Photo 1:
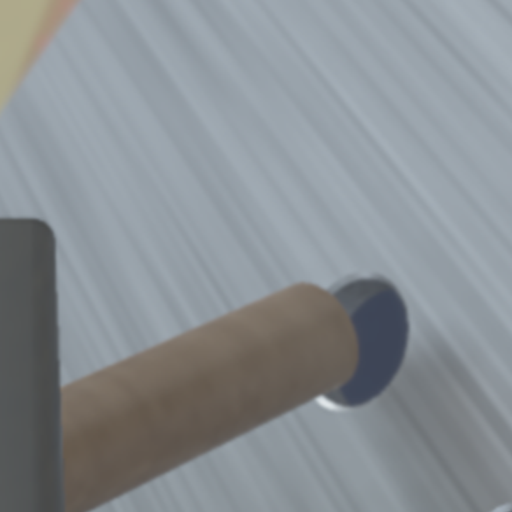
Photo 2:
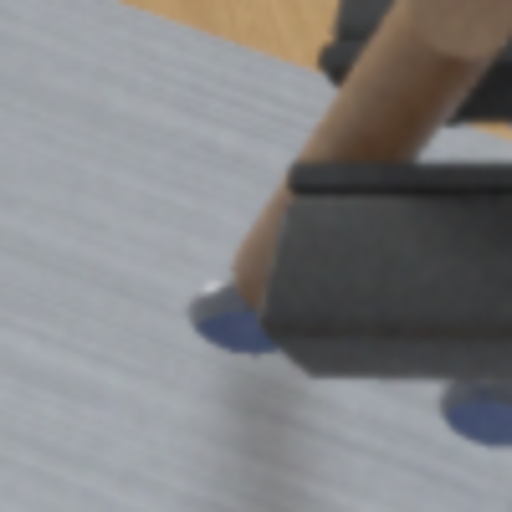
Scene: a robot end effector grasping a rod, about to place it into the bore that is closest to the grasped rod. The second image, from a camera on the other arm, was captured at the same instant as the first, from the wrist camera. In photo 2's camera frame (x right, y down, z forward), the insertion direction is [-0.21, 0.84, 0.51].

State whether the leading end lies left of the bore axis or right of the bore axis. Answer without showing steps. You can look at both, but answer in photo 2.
Right

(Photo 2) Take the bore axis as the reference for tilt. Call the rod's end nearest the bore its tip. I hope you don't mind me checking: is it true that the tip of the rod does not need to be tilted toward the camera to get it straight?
No
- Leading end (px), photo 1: [315, 335]
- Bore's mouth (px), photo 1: [352, 340]
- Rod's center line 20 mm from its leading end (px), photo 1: [113, 430]
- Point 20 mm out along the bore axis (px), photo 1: [160, 269]
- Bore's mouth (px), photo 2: [249, 315]
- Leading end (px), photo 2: [277, 271]
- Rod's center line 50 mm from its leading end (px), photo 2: [426, 57]
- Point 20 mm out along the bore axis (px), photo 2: [274, 136]
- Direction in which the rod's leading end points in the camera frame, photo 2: [-0.38, 0.40, 0.83]
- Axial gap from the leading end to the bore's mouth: 6 mm
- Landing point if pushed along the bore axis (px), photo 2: [270, 320]
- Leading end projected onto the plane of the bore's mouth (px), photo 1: [367, 354]

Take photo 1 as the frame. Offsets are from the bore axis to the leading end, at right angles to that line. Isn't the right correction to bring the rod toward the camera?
No

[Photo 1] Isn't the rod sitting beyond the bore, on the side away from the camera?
No

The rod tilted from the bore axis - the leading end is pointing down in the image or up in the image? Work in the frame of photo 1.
Up

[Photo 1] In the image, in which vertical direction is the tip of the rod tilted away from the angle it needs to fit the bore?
Up
